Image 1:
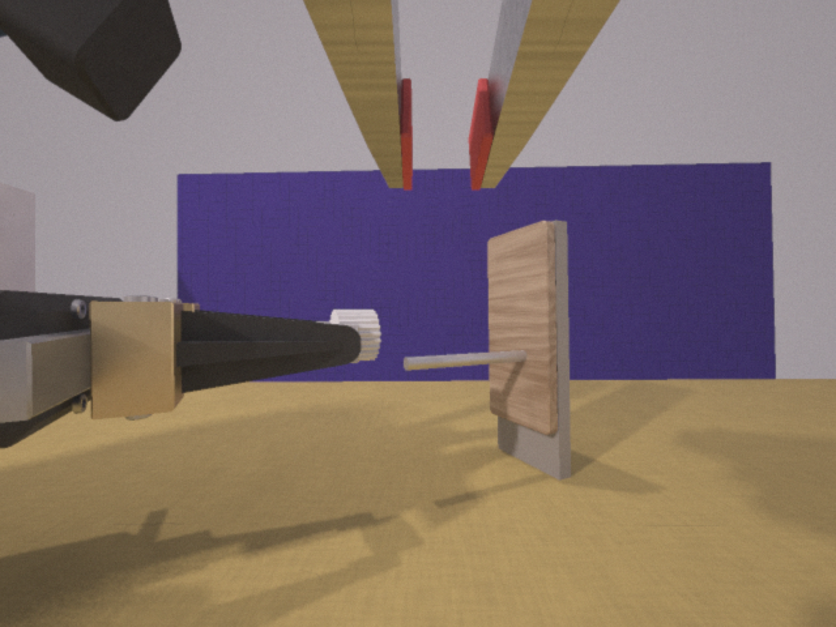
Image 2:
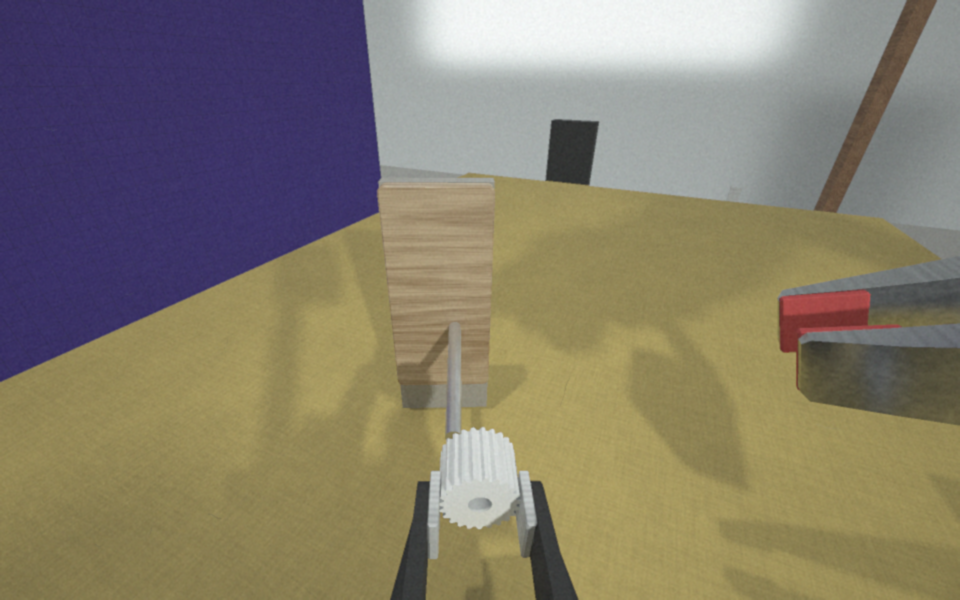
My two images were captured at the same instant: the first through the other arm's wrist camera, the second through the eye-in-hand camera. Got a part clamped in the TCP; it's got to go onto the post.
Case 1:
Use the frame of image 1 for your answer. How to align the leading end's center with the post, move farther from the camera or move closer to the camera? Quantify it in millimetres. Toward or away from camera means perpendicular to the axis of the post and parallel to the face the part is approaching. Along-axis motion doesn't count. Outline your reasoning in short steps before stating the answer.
Image 1: leading end at [372, 334], post at [406, 363]
Image 2: leading end at [477, 453], post at [453, 437]
Let g be the gap along the axis, d the offset away from image 1's camera, and s the offset downward in image 1
s ≈ -13.0 mm
In image 1 it looks 12.9 mm out along the axis: 0.92 g + 0.39 d + 0.02 s = 12.9
In image 2 it looks 6.8 mm across the axis (right is positive): -0.99 d + 0.12 s = 6.8
Solving: g = 17.9 mm, d = -8.4 mm
Final answer: farther, 8.4 mm
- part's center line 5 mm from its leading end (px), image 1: [360, 335]
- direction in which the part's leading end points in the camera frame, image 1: [0.91, 0.00, 0.42]
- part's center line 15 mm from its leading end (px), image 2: [480, 503]
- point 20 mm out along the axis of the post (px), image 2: [452, 492]
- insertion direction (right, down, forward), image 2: [-0.04, -0.49, 0.87]
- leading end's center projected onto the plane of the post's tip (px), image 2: [475, 406]
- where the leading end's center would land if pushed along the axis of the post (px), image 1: [412, 333]
